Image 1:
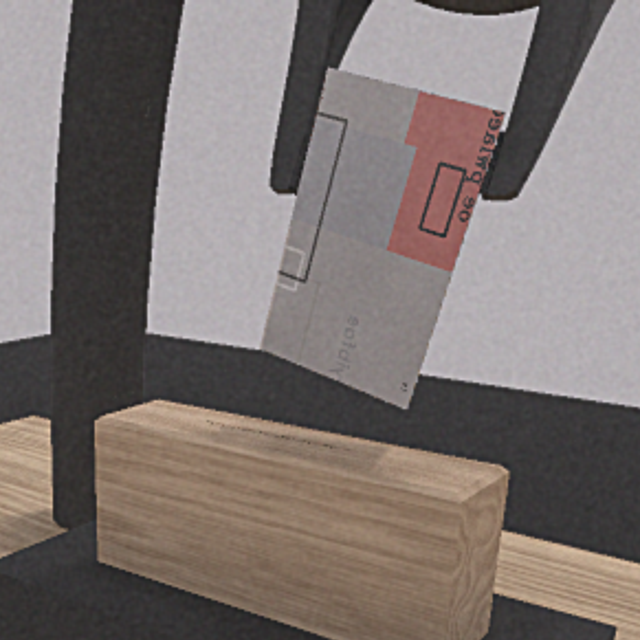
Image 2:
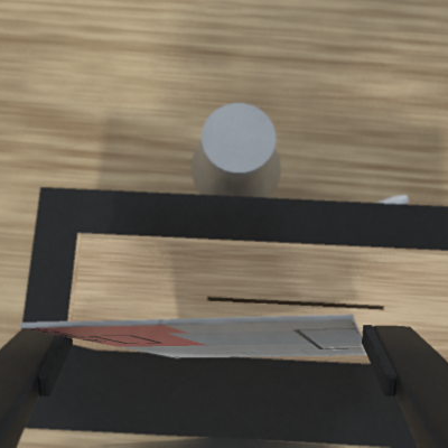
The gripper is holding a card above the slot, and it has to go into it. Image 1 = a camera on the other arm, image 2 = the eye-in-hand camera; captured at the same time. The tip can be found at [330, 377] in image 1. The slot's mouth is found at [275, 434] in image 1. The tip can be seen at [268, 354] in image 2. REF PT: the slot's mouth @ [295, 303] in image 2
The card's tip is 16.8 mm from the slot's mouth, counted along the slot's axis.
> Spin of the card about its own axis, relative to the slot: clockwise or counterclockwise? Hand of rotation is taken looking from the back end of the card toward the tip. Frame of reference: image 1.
Counterclockwise
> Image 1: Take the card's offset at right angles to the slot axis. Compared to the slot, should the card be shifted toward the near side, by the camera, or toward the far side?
Toward the near side, 9 mm.
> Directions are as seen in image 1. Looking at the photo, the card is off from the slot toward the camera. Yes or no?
No
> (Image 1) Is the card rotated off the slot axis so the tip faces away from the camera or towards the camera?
Away
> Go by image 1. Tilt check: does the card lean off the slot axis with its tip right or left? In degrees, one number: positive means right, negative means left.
-12
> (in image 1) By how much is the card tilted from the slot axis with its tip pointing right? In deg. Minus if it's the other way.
-12
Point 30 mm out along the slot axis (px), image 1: [279, 340]
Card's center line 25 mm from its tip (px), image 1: [352, 302]
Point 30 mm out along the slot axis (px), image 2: [308, 290]
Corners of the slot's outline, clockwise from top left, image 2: [211, 296], [380, 305], [380, 309], [211, 300]
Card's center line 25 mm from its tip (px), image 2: [251, 348]
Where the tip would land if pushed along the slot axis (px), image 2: [264, 356]
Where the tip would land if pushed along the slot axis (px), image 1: [327, 429]
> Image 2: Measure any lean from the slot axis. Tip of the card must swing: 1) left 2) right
1
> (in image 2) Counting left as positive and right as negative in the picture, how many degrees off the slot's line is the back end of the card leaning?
14°
